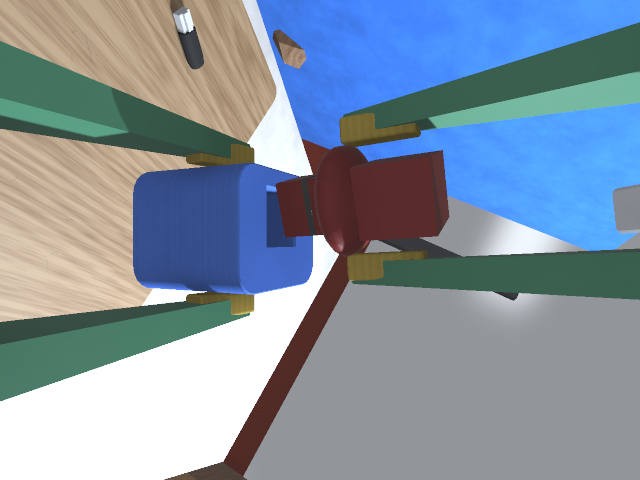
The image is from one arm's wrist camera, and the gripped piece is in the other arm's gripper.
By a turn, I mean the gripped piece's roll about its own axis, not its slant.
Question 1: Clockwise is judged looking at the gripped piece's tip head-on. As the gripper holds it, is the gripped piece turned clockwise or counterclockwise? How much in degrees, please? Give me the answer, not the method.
clockwise, 15°
